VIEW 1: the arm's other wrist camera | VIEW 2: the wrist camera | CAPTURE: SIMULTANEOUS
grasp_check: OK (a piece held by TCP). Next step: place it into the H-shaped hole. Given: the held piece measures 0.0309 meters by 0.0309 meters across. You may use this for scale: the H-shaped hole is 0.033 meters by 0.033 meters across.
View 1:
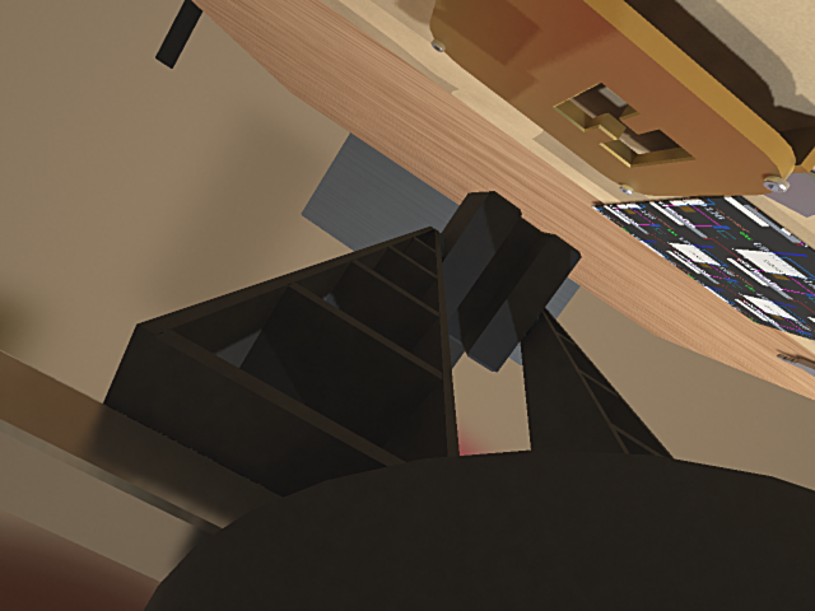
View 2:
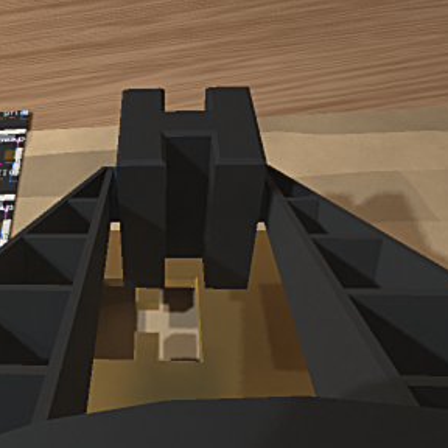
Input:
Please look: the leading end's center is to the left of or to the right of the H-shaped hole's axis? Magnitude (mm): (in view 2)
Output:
Right, 10 mm
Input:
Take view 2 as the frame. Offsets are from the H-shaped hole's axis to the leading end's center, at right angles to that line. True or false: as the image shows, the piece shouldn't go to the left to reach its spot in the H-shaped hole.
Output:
False
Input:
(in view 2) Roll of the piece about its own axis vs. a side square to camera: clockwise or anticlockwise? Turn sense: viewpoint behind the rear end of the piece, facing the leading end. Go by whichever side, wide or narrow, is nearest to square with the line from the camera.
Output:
Anticlockwise
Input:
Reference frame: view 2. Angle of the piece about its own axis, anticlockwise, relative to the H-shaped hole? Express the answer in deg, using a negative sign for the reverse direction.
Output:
0
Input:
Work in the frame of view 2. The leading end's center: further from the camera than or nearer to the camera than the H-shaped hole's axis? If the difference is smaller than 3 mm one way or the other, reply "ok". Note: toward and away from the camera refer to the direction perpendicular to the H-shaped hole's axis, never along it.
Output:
Nearer
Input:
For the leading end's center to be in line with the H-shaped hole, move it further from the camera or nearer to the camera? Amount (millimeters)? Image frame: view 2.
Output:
Further, 6 mm
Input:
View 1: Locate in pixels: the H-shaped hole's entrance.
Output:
(617, 130)
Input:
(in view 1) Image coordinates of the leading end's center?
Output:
(521, 219)
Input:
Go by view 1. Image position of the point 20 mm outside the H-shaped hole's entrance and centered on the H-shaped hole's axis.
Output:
(576, 188)
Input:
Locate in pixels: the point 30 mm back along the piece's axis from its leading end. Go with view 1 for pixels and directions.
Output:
(463, 302)
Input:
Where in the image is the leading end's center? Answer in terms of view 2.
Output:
(182, 247)
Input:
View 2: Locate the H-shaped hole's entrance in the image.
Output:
(147, 315)
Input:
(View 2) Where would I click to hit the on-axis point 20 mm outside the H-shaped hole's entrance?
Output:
(146, 275)
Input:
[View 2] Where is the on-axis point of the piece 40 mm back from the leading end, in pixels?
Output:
(187, 123)
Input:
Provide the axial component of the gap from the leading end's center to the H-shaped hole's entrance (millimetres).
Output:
38 mm
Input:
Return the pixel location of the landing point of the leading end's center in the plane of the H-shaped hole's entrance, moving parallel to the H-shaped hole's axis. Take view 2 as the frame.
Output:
(179, 330)
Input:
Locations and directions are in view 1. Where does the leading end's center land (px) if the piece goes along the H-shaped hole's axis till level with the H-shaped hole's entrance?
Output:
(600, 106)
